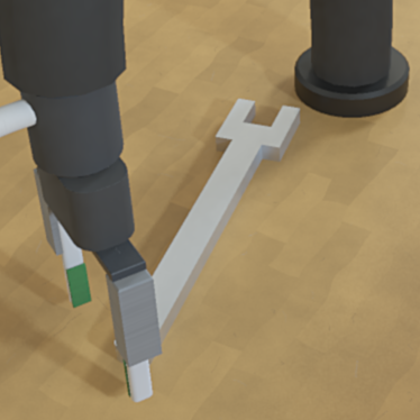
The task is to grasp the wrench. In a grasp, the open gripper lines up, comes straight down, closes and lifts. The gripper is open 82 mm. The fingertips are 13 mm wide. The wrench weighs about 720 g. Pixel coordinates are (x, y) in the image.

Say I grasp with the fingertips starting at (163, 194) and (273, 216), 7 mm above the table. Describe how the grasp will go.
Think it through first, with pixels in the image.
Way in: clear.
The fingers overlap it by 6 mm from their tips.
Width at the pads: 22 mm
Once gripped, the pads press on it head-on.
Weight: about 720 g
Center of mass: (214, 207), 3 mm horizontally from the middle of where it's gripped
The pads can hold that.
Answer: It's held firmly, and lifts cleanly.
